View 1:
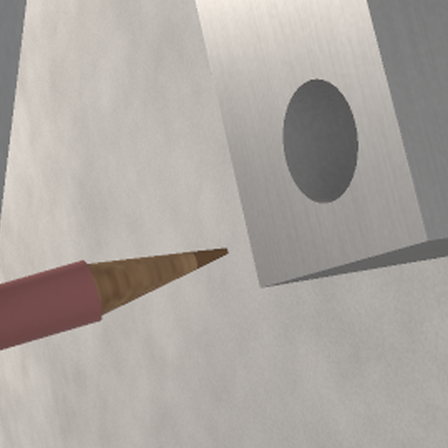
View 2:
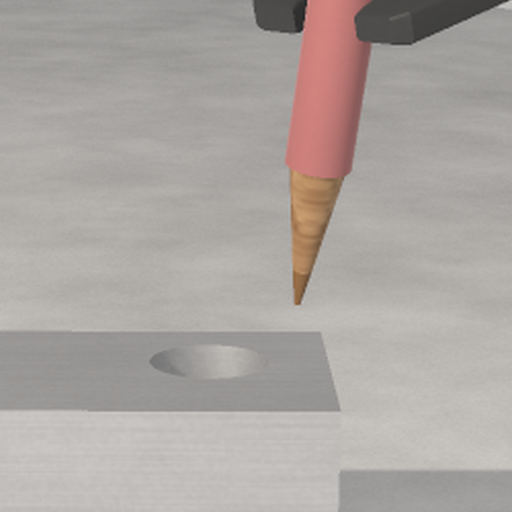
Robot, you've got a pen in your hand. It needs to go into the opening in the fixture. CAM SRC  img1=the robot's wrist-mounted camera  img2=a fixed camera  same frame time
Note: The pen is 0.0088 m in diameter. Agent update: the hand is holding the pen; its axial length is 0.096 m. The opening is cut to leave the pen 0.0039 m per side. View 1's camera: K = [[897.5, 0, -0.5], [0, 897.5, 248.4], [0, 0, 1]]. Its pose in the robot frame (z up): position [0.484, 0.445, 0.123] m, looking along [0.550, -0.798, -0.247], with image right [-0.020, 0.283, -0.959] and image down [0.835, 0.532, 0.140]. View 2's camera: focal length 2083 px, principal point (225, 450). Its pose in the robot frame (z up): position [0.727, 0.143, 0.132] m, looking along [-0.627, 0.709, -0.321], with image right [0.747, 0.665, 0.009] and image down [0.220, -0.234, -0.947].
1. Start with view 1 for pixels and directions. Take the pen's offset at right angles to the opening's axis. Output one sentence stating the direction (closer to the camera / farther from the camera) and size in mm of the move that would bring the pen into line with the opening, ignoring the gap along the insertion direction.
Move it 8.3 mm closer to the camera.

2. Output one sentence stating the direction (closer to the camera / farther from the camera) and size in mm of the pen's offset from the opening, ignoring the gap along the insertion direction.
The pen is 8.3 mm farther from the camera.

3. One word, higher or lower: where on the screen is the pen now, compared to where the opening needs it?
lower

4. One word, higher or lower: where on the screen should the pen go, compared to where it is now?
higher

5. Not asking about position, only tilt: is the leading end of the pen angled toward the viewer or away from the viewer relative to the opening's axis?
Toward

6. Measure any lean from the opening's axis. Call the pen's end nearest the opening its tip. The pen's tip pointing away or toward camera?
toward
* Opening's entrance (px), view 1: (318, 141)
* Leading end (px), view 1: (227, 250)
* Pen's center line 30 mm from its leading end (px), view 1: (23, 310)
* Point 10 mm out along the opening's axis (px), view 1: (252, 150)
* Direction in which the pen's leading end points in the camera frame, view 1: [0.96, -0.27, 0.08]
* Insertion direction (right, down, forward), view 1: [0.96, -0.14, 0.25]
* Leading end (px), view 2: (297, 303)
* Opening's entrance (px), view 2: (209, 361)
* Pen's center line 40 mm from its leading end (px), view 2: (340, 16)
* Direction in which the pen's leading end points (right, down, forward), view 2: [-0.12, 0.87, 0.49]
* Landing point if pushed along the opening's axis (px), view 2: (295, 382)
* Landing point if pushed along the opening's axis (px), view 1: (296, 240)

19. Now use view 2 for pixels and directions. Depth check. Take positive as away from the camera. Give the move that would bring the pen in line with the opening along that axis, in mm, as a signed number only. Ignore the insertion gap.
+9.8

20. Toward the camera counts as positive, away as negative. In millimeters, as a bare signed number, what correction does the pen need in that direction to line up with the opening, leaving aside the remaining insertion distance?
-9.8

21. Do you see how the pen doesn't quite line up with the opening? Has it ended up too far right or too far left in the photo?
It's ended up too far right.

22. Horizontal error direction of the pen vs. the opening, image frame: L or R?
R
